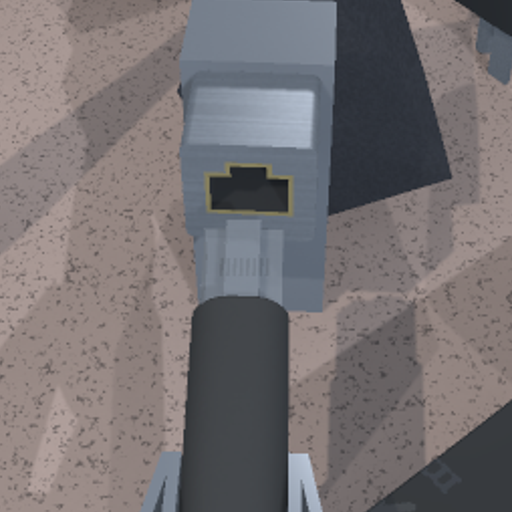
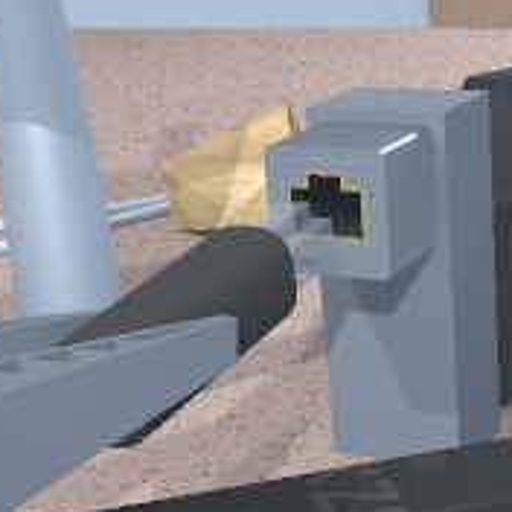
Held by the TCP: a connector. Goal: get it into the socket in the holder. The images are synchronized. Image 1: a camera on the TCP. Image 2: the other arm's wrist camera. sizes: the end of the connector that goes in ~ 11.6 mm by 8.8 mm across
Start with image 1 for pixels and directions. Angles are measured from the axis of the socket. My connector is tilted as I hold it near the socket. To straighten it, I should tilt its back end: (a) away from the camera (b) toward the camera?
b

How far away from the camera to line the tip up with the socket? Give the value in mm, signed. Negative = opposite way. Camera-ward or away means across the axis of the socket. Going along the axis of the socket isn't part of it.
-1.4

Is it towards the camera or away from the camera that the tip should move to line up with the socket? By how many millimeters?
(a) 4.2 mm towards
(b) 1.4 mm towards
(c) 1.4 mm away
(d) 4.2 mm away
b

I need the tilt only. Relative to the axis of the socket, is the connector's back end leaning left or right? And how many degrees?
Right, 3°

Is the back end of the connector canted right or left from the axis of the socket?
Right
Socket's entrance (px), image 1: (249, 194)
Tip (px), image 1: (244, 241)
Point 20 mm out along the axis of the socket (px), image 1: (238, 291)
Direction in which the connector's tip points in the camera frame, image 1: [0.02, -0.82, 0.57]
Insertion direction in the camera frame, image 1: [0.07, -0.78, 0.63]
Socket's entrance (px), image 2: (326, 212)
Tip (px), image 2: (299, 236)
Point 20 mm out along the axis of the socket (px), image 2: (262, 247)
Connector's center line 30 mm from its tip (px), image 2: (203, 311)
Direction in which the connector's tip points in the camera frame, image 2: [0.37, -0.48, 0.79]
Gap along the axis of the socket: 9.0 mm
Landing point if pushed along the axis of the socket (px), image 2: (327, 221)
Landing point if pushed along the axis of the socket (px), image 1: (249, 200)

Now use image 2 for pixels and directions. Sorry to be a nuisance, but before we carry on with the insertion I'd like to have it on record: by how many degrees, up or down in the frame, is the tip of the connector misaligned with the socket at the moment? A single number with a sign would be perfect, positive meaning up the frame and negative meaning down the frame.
+5°

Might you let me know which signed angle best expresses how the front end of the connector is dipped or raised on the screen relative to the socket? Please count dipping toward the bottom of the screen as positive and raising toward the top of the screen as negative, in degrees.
-5°
